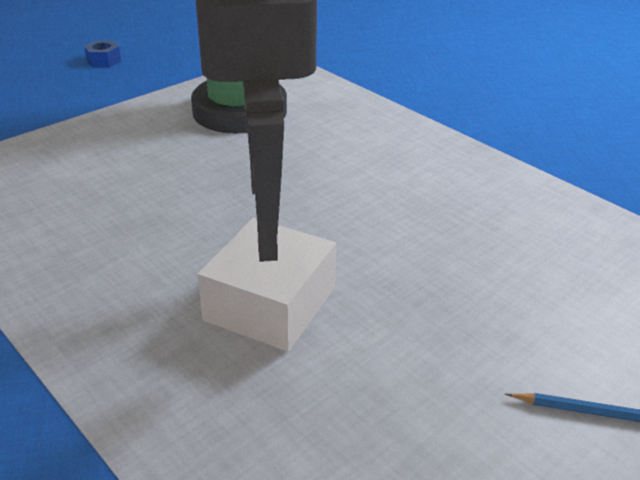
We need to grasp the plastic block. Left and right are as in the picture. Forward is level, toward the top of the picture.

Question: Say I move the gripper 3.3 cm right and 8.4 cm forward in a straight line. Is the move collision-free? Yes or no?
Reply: Yes
